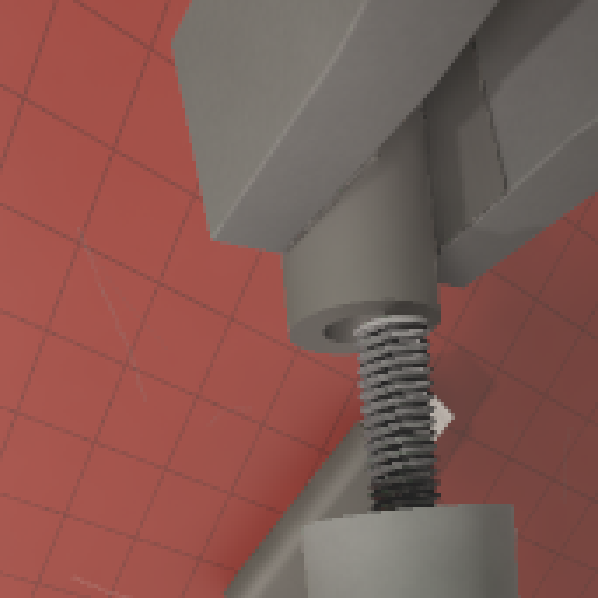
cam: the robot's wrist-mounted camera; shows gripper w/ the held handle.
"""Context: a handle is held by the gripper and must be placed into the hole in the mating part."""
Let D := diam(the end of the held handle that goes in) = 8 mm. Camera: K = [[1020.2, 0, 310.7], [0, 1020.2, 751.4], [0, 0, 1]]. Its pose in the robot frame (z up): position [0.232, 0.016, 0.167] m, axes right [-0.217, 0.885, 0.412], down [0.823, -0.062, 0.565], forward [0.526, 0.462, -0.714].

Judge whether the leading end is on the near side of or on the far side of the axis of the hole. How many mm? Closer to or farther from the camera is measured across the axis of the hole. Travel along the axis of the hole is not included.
7 mm to the near side
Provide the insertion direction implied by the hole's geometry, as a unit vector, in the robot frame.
[-0.83, -0.05, -0.55]
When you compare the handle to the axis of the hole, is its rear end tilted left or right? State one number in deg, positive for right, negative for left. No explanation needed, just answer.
0
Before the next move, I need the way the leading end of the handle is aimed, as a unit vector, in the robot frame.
[-0.86, -0.08, -0.49]
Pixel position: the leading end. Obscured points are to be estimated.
(391,324)
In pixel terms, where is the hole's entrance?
(364,329)
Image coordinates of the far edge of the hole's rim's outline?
(366,342)
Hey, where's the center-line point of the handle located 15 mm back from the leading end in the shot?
(402,473)
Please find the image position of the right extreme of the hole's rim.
(405,323)
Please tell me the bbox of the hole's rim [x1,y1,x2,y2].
[323, 313, 405, 343]
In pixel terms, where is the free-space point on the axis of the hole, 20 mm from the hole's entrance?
(380,511)
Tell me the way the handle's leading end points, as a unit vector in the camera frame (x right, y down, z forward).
[-0.09, -0.99, -0.14]
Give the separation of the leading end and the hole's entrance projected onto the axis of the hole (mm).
2
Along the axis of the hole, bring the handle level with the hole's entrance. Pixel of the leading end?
(389,302)
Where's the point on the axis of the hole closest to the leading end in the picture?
(366,350)
